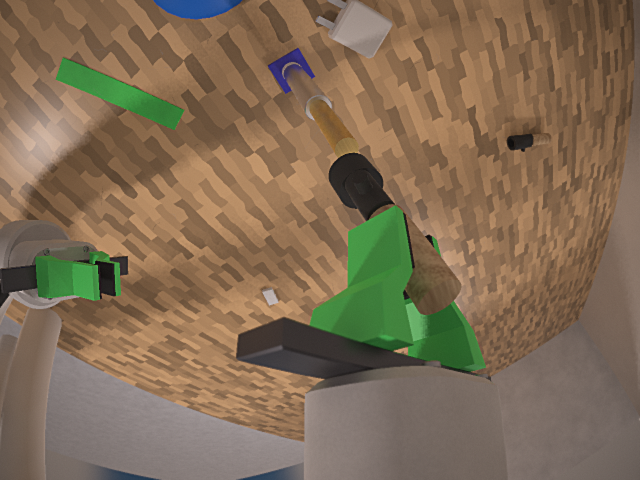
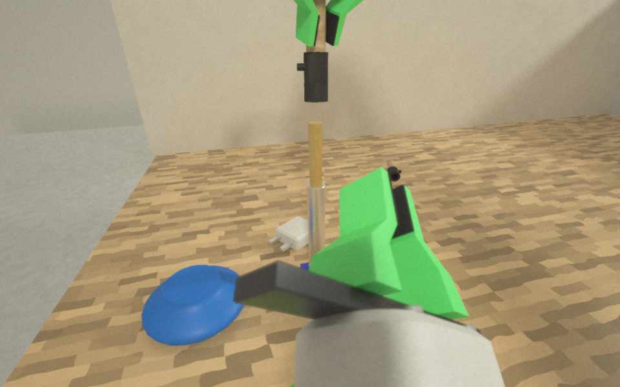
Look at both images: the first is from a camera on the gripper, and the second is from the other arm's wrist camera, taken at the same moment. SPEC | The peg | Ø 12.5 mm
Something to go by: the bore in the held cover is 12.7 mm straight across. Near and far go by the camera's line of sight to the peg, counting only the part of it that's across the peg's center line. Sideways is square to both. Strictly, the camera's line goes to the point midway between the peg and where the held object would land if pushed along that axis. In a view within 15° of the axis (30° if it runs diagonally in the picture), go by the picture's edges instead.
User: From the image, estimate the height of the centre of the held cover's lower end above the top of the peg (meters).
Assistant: 0.019 m
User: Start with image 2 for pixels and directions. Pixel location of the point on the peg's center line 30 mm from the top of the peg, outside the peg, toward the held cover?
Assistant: [314, 87]
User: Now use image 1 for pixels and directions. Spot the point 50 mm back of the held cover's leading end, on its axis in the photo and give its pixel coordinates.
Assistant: [401, 242]
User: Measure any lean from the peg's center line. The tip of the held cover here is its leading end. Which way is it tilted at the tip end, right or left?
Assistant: left
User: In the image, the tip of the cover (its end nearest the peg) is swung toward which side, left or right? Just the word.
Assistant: left
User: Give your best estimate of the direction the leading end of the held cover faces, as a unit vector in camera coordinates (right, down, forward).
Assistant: [-0.30, -0.63, 0.72]
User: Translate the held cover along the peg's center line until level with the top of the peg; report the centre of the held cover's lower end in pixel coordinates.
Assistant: [337, 153]
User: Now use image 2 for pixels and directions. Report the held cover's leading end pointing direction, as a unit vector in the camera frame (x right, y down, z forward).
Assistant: [0.01, 0.93, 0.37]
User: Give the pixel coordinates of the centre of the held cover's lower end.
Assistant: [316, 101]
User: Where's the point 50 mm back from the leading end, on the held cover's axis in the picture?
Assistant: [315, 35]
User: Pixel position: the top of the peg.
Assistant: [315, 122]
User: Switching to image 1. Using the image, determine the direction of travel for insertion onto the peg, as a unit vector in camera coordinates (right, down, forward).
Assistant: [-0.23, -0.65, 0.72]
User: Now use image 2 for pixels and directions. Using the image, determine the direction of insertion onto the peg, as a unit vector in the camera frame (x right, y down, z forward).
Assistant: [0.02, 0.90, 0.44]
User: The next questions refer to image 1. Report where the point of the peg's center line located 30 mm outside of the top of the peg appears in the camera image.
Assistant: [367, 179]
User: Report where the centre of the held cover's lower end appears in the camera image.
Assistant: [349, 172]
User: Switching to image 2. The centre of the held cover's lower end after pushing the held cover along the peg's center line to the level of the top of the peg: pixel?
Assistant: [316, 123]
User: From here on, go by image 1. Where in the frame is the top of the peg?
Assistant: [346, 148]
